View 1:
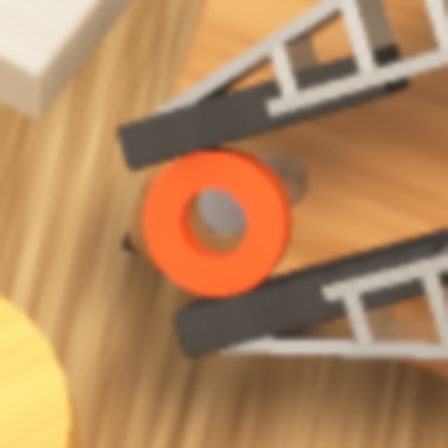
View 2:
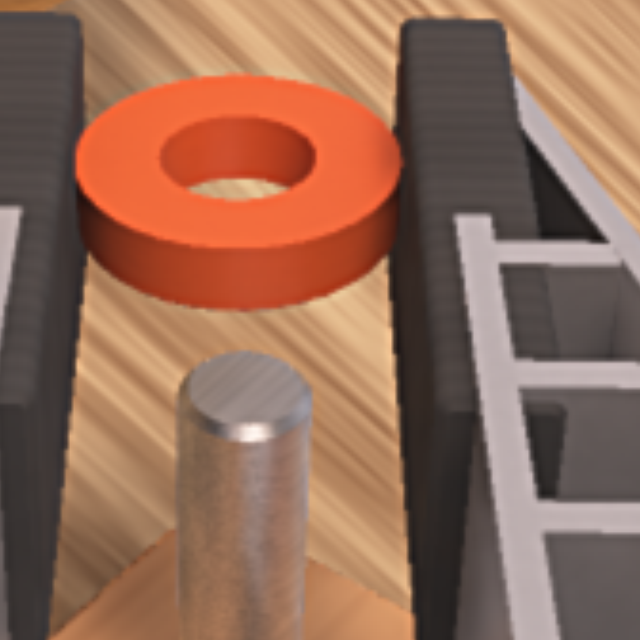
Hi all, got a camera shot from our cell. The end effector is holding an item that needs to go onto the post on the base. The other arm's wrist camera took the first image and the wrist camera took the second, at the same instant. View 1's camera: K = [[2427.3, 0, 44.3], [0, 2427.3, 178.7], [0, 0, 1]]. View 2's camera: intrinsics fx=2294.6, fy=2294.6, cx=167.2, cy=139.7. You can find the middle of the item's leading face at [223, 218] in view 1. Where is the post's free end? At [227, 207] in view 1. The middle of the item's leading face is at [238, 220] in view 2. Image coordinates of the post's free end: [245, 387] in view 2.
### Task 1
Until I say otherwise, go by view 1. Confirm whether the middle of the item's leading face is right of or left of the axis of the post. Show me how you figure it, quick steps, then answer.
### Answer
Leading end at [223, 218], post at [227, 207]
Gap along the axis ≈ 15.6 mm
Pushed straight on, it lands at [249, 205]
Its miss has a component of 22.5 px right
Scale that way ≈ 7.09 px/mm
Offset = 22.5 / 7.09 = 3.2 mm
Answer: right
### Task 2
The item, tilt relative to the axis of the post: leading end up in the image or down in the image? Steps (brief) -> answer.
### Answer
Leading end at [223, 218]
10 mm back along its center line: [201, 230]
If it were straight, that would be at [204, 227]
The difference has a component of 2.3 px down in the image
At about 7.77 px/mm, that's 2.3 / 7.77 = 0.3 mm
Its rear end leans asin(0.3 / 10) = 2° that way, so its leading end points up in the image
Answer: up
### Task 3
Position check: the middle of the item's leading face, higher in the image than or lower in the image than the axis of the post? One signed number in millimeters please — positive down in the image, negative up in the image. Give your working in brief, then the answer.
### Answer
Leading end at [223, 218], post at [227, 207]
Gap along the axis ≈ 15.6 mm
Pushed straight on, it lands at [249, 205]
Its miss has a component of 2.5 px up in the image
Scale that way ≈ 7.2 px/mm
Offset = 2.5 / 7.2 = 0.3 mm
Answer: -0.3
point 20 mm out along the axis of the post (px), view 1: [191, 224]
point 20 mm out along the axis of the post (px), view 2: [250, 129]
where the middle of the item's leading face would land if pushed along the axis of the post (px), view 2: [234, 419]
